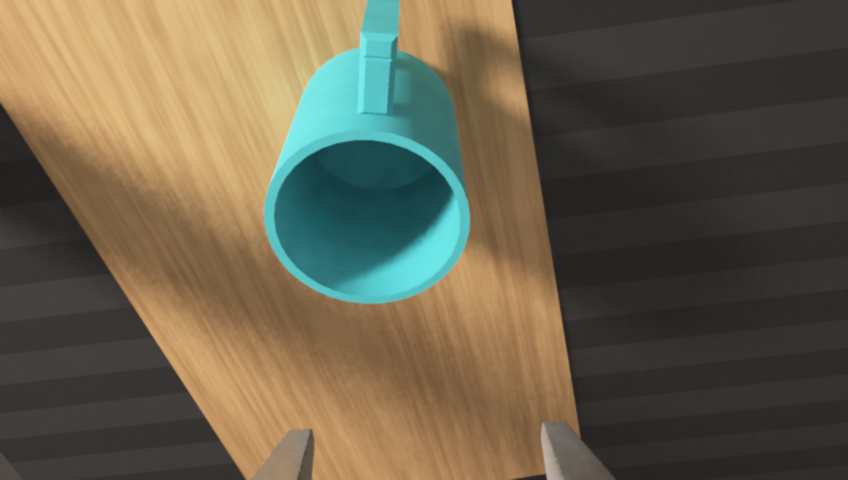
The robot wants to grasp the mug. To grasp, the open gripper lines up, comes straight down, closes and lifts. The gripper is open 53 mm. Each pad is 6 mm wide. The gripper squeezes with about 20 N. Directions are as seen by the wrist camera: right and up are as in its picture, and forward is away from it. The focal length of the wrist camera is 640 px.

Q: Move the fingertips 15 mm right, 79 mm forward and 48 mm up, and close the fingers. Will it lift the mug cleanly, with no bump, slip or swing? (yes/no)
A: no

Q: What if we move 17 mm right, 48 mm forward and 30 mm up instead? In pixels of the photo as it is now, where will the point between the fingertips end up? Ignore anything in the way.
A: (482, 286)

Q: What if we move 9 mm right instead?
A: (467, 432)
